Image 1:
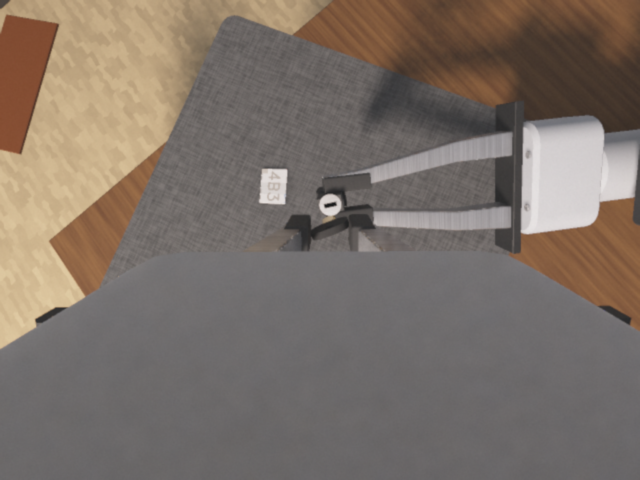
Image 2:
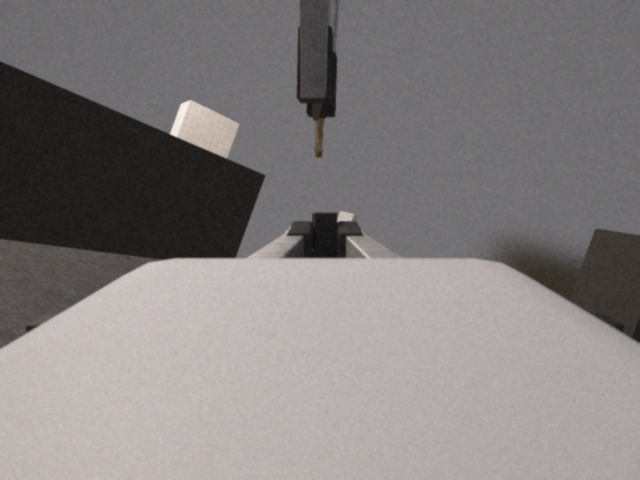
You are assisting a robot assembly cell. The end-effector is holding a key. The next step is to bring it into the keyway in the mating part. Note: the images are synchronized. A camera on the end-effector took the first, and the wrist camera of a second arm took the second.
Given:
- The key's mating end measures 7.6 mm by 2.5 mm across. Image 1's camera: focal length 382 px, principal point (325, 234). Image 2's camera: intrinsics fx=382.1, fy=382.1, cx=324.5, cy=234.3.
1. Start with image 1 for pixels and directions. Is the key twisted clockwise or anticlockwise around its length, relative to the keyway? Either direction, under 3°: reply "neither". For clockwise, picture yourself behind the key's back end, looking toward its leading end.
anticlockwise
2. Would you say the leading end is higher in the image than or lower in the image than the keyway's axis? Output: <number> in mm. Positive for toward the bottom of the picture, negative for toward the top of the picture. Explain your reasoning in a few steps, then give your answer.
Leading end at (329, 218), keyway at (330, 204)
Gap along the axis ≈ 27.0 mm
Pushed straight in, it lands at (331, 208)
Its miss has a component of 3.2 px toward the bottom of the picture
Scale that way ≈ 1.55 px/mm
Offset = 3.2 / 1.55 = 2.1 mm
Answer: 2.1
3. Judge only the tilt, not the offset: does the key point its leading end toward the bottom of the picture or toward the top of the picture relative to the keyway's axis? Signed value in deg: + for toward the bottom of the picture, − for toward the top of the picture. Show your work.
Leading end at (329, 218)
30 mm back along its center line: (329, 229)
If it were straight, that would be at (327, 232)
The difference has a component of 3.1 px toward the top of the picture
At about 1.97 px/mm, that's 3.1 / 1.97 = 1.6 mm
Its back end leans asin(1.6 / 30) = 3° that way, so its leading end points toward the bottom of the picture
Answer: 3
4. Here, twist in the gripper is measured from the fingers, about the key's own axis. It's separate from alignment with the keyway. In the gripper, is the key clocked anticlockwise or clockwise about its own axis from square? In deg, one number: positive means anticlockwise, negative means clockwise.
21
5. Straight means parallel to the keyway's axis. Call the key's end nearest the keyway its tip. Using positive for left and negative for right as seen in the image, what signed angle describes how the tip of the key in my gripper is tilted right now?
2°
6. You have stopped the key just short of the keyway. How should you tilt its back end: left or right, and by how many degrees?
Left, 2°
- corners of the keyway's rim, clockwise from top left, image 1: (323, 204), (336, 201), (337, 205), (324, 208)
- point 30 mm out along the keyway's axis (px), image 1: (328, 215)
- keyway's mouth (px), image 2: (324, 212)
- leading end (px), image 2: (318, 157)
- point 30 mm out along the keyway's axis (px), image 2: (322, 151)
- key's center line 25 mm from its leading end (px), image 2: (320, 105)
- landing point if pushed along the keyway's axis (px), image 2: (319, 212)
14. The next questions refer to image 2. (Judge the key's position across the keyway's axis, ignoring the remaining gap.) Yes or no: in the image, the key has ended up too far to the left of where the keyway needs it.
Yes
